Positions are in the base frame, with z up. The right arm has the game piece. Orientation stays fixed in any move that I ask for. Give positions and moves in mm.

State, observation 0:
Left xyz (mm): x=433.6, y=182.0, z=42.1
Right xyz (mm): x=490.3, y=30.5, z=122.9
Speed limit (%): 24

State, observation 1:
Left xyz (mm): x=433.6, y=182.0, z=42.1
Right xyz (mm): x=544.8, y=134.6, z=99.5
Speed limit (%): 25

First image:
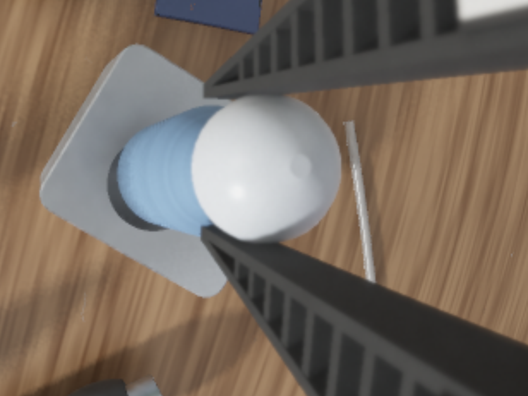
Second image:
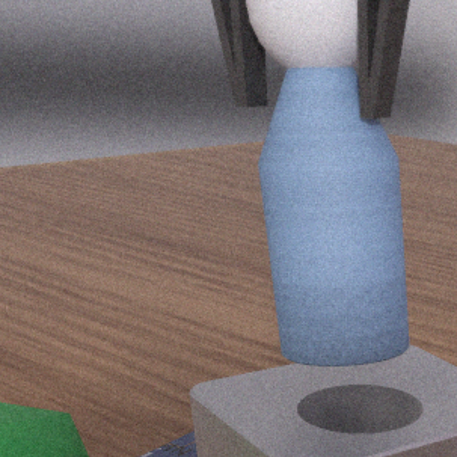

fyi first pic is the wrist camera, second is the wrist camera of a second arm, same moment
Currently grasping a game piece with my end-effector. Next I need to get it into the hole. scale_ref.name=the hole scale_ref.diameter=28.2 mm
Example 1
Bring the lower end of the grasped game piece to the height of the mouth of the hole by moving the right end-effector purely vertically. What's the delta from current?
x=0.0, y=0.0, z=-12.4

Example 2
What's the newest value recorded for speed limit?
25%
